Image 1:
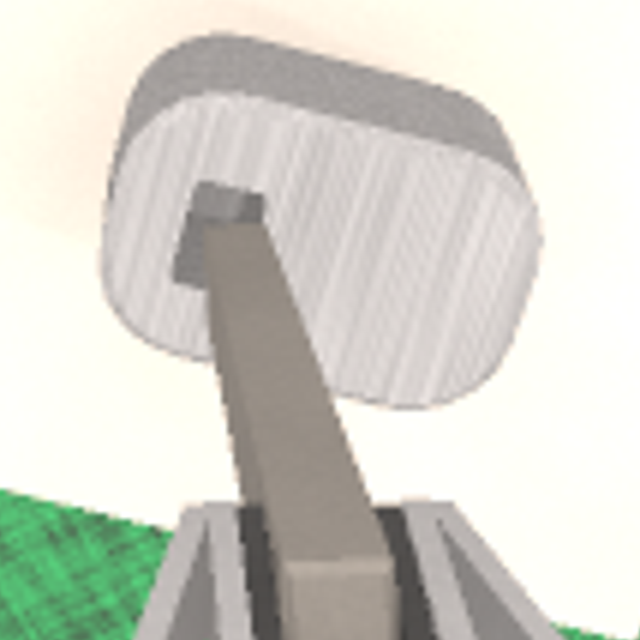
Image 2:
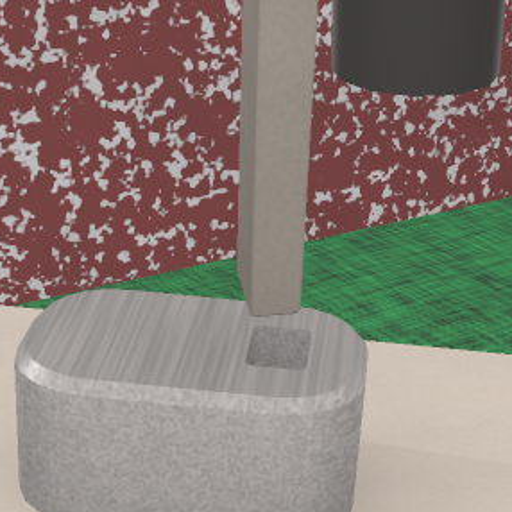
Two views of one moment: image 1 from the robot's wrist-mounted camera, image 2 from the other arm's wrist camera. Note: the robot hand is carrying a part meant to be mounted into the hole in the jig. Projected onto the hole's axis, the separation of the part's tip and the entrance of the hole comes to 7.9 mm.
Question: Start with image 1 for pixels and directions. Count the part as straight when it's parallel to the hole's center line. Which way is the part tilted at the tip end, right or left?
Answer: Left
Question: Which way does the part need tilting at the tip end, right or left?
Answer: Right
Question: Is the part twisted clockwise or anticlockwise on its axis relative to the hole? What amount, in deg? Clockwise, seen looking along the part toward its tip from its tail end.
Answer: anticlockwise, 17°
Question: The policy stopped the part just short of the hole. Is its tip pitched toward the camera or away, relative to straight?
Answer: Its tip is pitched away from the camera.
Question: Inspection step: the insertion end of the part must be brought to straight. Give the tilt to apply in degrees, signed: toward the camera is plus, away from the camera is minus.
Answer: 11°
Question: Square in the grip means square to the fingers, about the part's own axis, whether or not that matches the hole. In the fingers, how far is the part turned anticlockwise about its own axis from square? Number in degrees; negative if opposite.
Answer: 2
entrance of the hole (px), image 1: [217, 239]
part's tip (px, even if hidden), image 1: [236, 275]
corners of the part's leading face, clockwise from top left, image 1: [208, 230], [260, 227], [264, 320], [212, 322]
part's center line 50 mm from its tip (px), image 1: [279, 430]
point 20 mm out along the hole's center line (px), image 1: [218, 323]
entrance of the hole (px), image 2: [279, 347]
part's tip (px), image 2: [267, 293]
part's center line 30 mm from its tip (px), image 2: [275, 91]
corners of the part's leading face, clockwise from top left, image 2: [241, 274], [280, 270], [295, 313], [254, 317]
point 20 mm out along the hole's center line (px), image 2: [288, 210]
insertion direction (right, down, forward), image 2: [-0.07, 0.86, 0.50]
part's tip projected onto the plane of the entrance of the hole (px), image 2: [264, 345]
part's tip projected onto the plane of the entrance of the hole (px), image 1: [235, 243]
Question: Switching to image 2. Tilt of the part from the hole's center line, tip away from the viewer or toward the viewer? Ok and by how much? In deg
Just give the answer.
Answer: away, 12°
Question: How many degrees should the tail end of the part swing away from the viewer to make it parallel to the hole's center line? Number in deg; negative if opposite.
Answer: 12
